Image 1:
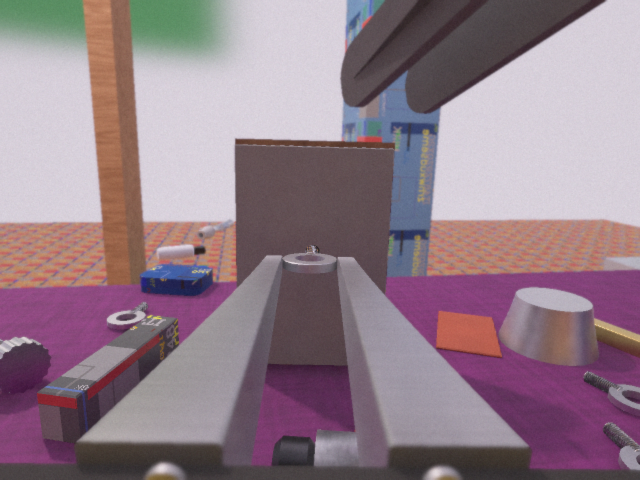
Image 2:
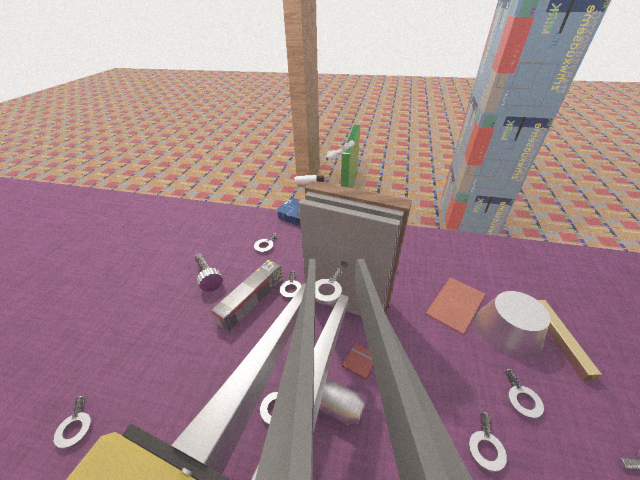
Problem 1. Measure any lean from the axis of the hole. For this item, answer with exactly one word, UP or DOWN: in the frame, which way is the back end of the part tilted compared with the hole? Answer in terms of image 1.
UP
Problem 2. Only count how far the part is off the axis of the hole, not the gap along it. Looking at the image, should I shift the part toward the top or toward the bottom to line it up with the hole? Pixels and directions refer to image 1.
Shift it toward the bottom of the image.
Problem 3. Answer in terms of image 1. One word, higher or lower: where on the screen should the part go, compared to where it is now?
lower
